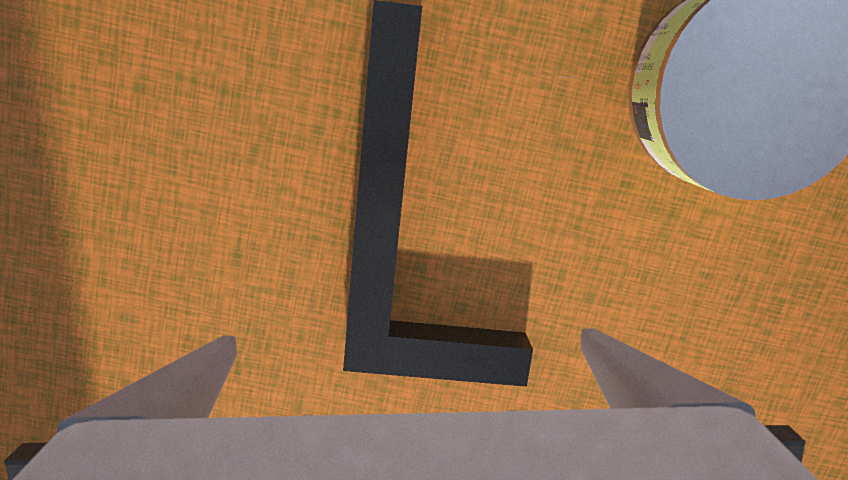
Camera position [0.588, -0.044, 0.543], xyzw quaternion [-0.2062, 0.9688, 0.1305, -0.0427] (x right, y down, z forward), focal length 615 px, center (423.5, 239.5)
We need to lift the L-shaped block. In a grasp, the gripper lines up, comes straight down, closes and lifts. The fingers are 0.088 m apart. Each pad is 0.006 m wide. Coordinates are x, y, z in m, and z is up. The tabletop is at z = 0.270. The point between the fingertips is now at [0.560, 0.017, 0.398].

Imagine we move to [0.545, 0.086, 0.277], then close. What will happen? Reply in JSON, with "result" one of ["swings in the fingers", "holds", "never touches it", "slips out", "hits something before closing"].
{"result": "hits something before closing"}

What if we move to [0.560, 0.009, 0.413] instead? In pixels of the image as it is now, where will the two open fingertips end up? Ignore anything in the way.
[231, 343] and [614, 335]

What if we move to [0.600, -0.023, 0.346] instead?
[203, 118] and [484, 115]

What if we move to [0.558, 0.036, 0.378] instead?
[238, 371] and [536, 365]

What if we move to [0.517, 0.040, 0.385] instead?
[360, 444] and [657, 437]

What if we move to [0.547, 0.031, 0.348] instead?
[297, 329] and [554, 324]

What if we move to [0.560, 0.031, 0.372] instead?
[243, 348] and [535, 342]

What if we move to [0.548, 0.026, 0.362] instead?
[293, 332] and [570, 327]
